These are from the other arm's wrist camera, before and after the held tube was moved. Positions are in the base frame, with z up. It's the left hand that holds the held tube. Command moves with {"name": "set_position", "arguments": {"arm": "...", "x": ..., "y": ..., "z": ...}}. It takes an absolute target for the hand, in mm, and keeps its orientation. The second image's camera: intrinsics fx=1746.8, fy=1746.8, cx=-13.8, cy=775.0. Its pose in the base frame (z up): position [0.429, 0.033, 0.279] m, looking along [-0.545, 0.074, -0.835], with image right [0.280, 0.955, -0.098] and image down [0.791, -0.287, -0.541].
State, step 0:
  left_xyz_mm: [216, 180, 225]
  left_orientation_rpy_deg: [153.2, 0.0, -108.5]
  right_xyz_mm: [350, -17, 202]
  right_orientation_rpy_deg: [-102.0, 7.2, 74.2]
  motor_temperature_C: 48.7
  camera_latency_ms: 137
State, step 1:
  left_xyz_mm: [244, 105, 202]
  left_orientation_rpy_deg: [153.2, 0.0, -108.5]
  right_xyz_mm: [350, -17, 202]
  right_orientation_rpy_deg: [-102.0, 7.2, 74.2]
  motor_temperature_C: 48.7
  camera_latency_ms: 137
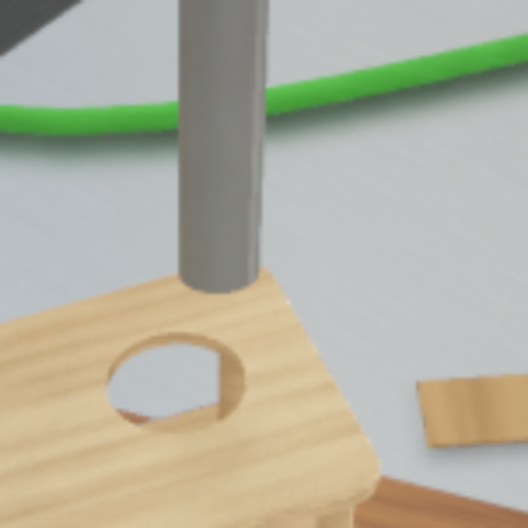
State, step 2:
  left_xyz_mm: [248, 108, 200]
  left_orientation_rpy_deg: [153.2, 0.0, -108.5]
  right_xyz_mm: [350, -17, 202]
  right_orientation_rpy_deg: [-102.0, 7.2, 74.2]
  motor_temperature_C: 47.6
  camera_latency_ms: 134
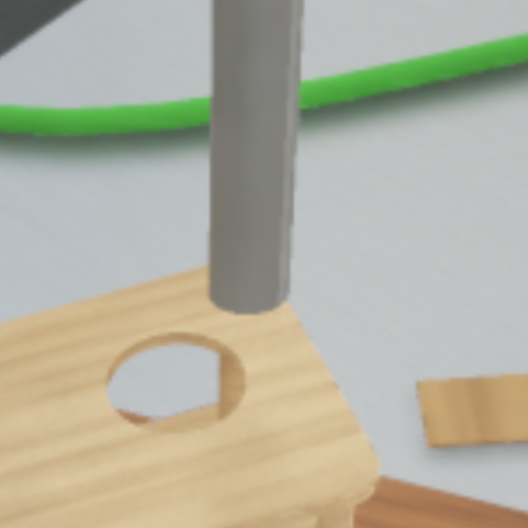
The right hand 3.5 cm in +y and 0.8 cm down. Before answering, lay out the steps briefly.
Now at [350, -17, 202]
Move by [0, 35, -8]
x: 350 + 0 = 350
y: -17 + 35 = 18
z: 202 - 8 = 194
So: {"name": "set_position", "arguments": {"arm": "right", "x": 350, "y": 18, "z": 194}}
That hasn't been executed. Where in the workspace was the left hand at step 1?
[244, 105, 202]
